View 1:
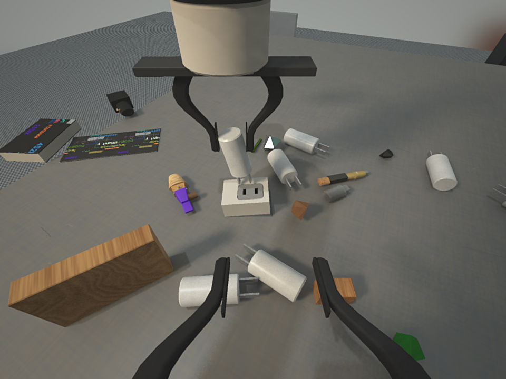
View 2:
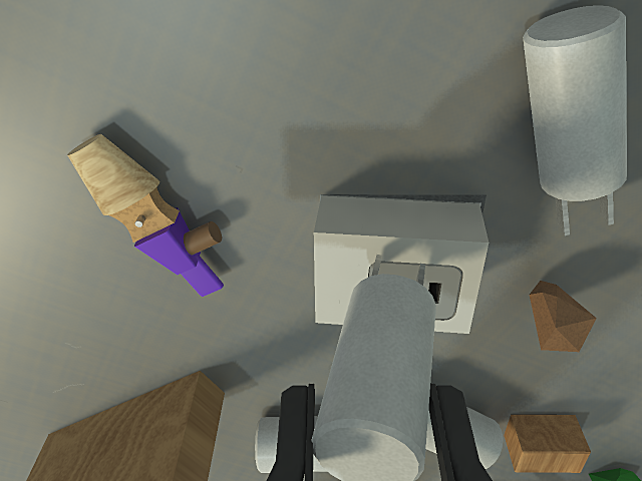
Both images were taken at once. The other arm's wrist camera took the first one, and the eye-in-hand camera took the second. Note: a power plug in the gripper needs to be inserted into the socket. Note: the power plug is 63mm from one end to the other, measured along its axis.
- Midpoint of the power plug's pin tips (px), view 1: [245, 182]
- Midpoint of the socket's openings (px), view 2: [413, 291]
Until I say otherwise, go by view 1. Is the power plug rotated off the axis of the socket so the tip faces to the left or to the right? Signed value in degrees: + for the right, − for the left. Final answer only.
6.2
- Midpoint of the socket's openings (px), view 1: [250, 191]
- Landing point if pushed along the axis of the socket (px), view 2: [399, 261]
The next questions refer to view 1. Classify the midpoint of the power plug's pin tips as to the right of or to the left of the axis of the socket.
Left
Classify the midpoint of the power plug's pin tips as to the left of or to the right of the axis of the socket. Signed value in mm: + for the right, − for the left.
-4
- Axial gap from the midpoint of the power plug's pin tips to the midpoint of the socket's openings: 3 mm
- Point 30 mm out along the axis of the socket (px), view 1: [247, 170]
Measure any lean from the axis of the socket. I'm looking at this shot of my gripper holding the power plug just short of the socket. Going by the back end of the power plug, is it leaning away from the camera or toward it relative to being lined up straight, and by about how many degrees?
Away from the camera, 2.1°
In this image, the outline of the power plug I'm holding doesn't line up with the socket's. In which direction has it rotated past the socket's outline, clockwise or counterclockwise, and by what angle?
Clockwise, 5.2°.
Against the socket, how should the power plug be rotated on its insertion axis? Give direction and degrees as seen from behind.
Anticlockwise 5.2°
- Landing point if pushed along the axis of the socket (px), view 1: [245, 183]
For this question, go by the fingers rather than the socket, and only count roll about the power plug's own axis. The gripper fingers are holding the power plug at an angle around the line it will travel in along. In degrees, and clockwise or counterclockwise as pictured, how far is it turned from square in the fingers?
5.4 degrees, clockwise
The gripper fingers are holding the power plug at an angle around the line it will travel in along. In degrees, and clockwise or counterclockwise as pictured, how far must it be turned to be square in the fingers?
5.4 degrees, counterclockwise
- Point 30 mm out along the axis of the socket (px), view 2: [416, 368]
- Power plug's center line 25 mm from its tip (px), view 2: [389, 326]
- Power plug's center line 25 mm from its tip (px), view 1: [239, 165]
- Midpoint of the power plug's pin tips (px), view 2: [399, 266]
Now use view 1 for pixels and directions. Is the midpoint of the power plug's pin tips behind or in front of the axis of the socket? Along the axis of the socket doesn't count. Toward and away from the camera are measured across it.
Behind
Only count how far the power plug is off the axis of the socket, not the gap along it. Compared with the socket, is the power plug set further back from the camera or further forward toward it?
Further back
